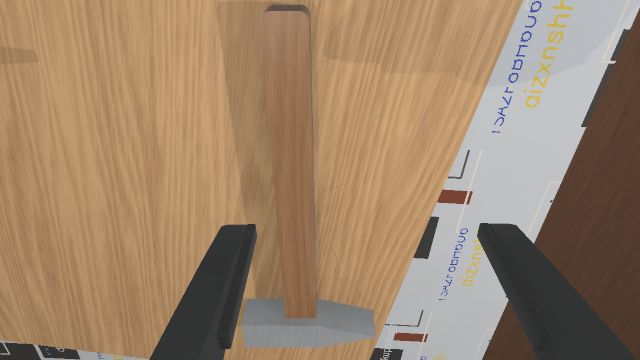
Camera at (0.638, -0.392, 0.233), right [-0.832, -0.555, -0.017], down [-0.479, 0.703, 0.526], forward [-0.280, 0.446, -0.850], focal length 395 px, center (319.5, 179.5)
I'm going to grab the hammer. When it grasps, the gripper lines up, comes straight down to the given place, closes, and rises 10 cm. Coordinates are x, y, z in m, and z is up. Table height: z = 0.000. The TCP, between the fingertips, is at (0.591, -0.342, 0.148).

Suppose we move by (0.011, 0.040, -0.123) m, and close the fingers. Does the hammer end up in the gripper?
No
